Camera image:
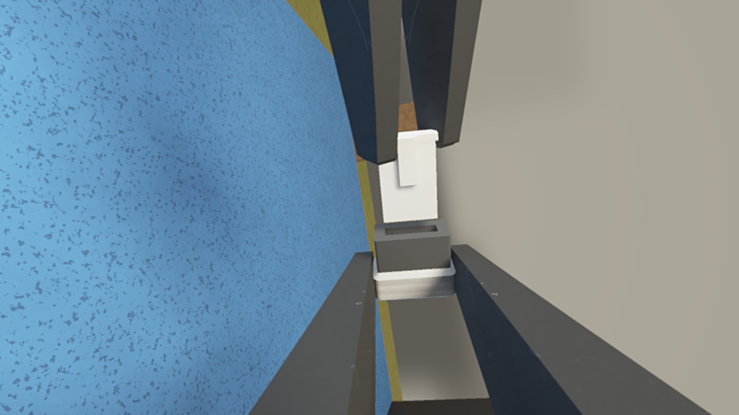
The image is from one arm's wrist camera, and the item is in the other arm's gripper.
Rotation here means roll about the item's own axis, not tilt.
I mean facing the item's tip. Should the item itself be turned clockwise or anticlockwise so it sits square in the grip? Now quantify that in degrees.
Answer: clockwise, 32°
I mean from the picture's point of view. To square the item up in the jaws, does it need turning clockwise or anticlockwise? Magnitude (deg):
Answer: anticlockwise, 32°
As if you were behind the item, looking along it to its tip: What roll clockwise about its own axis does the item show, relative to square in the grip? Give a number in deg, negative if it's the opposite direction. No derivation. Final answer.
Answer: 32
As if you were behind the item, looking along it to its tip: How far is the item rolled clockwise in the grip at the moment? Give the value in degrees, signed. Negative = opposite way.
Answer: 32
